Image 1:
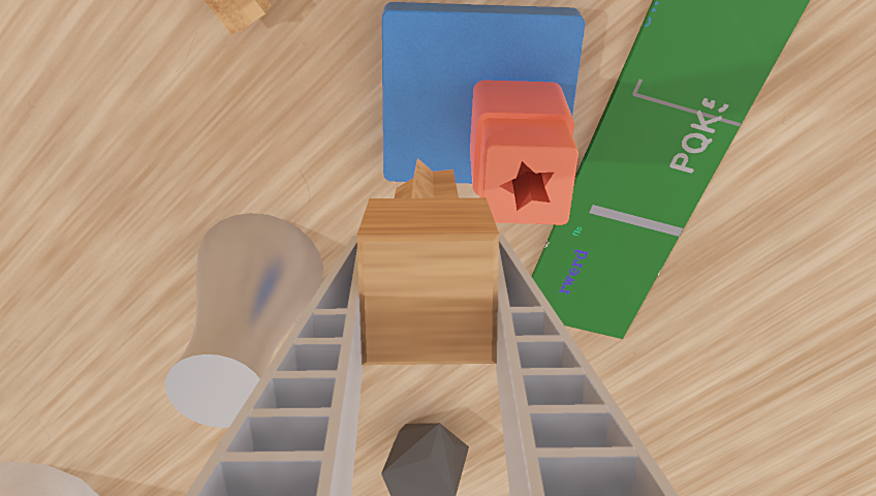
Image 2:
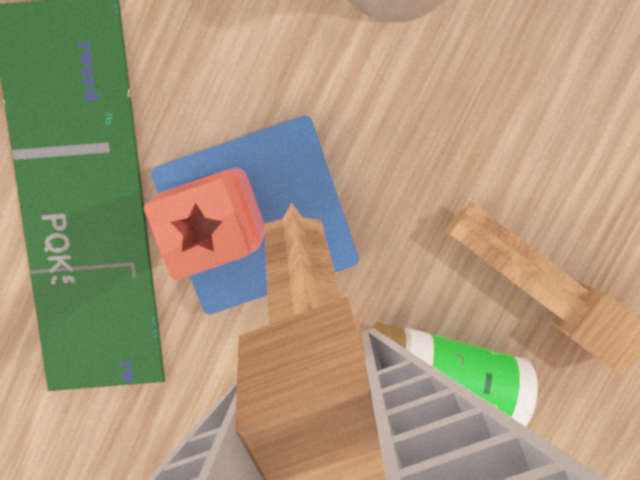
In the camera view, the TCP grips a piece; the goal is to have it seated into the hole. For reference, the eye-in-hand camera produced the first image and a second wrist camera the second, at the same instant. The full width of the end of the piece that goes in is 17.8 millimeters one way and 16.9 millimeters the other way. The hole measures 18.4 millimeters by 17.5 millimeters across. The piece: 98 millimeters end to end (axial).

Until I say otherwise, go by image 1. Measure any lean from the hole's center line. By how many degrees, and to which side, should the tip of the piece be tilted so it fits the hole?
3° to the right
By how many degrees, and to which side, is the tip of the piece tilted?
3° to the left
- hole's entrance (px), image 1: (528, 186)
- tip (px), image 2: (293, 230)
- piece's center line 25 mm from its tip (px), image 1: (427, 206)
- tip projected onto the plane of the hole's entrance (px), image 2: (294, 223)
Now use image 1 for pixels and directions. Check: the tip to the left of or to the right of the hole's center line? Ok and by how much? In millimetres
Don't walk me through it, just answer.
31 mm left
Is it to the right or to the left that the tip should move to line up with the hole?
right
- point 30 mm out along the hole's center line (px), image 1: (538, 235)
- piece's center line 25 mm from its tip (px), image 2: (298, 266)
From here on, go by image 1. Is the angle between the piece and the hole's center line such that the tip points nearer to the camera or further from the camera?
further
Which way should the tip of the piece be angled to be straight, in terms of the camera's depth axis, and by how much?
Toward the camera, 17°
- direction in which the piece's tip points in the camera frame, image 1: [-0.02, -0.28, 0.96]
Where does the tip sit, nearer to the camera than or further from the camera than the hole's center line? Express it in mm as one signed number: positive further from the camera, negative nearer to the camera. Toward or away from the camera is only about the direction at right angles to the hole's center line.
-13
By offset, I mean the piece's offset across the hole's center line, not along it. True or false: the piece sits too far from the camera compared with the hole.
False
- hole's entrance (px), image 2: (196, 230)
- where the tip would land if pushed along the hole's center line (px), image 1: (428, 159)
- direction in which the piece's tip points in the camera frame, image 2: [-0.10, -0.42, 0.90]
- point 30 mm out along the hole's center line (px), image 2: (178, 243)
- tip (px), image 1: (427, 187)
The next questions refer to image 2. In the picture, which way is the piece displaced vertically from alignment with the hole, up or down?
Up
